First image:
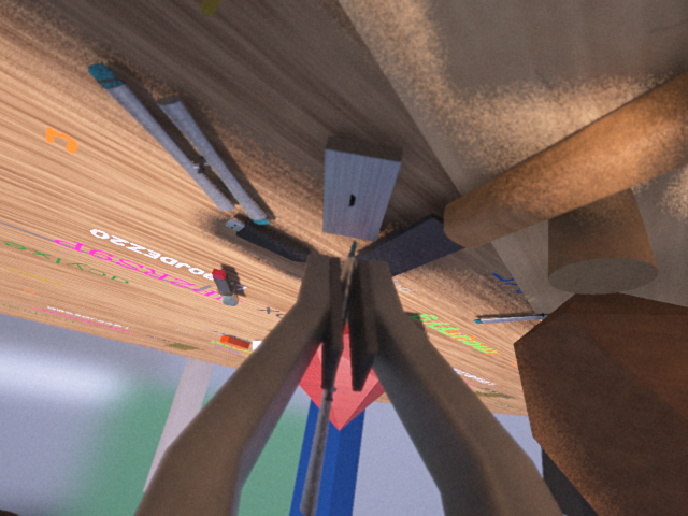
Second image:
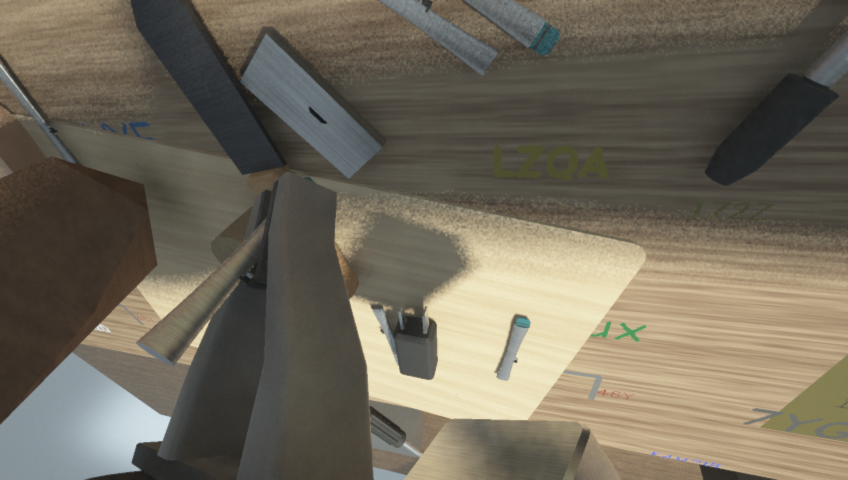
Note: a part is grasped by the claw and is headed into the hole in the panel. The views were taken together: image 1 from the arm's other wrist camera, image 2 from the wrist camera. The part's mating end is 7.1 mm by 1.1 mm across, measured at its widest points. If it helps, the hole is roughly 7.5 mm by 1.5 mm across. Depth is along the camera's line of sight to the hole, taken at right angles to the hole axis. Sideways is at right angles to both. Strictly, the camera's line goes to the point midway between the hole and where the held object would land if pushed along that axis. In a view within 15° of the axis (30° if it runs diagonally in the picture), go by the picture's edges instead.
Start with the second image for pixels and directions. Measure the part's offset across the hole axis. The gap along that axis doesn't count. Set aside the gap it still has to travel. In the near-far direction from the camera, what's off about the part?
It's too far from the camera.
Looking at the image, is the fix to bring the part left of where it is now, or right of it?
The fix is to bring it left.
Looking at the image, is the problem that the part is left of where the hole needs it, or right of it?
It's right of it.
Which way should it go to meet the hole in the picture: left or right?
Left
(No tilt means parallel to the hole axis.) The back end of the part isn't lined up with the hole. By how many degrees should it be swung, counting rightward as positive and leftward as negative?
+2.6°
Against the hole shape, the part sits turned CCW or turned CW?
CW
